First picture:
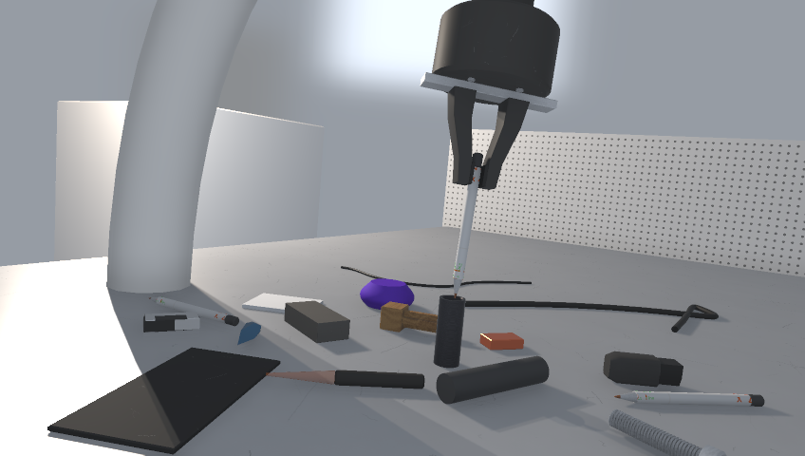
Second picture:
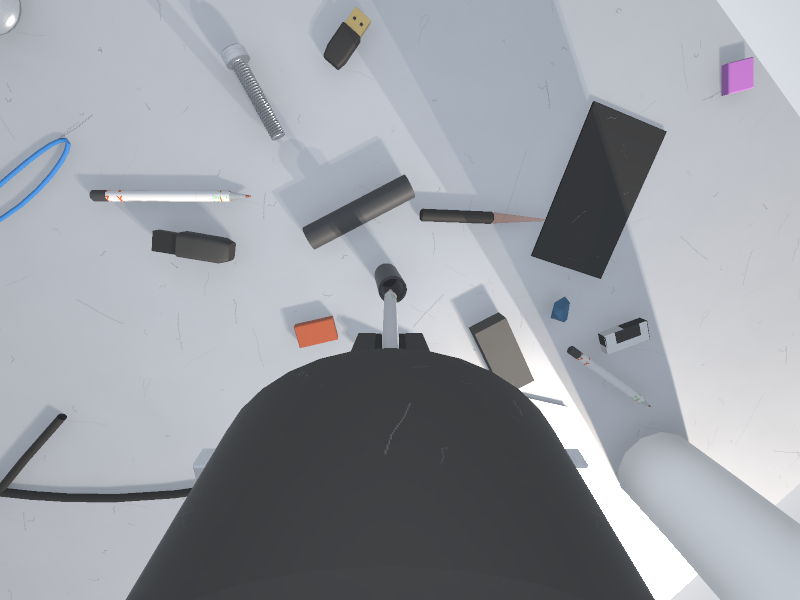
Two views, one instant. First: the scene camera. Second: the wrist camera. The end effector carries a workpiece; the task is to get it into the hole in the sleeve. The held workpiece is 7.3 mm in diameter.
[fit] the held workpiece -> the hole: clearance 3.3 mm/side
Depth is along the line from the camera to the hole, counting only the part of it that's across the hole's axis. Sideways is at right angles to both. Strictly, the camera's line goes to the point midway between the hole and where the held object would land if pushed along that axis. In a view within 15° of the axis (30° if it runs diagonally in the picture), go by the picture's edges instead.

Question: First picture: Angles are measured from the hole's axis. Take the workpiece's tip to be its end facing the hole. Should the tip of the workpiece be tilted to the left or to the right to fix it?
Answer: The tip should be tilted to the right.

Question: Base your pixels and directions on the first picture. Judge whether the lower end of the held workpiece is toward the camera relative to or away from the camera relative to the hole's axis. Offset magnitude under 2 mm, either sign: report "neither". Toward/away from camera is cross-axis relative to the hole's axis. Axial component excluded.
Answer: neither

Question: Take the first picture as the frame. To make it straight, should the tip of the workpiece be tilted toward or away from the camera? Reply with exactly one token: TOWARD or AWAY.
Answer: AWAY

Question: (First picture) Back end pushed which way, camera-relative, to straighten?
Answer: Toward the camera.
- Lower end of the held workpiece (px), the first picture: (454, 298)
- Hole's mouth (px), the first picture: (452, 298)
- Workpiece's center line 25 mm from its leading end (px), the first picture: (460, 262)
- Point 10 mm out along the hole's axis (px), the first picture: (453, 283)
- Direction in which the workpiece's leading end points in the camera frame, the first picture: [-0.16, 0.99, -0.03]
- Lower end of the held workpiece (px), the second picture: (390, 289)
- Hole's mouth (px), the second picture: (392, 289)
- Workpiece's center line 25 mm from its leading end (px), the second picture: (390, 304)
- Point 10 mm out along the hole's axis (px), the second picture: (394, 293)
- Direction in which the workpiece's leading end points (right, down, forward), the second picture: [0.00, -0.34, 0.94]
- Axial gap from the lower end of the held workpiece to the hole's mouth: 0.0002 m
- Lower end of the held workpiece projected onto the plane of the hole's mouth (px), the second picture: (390, 288)
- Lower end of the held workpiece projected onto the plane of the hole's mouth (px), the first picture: (454, 298)

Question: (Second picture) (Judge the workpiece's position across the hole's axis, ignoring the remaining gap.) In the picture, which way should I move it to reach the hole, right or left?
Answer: right

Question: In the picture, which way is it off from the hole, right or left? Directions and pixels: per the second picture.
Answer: left
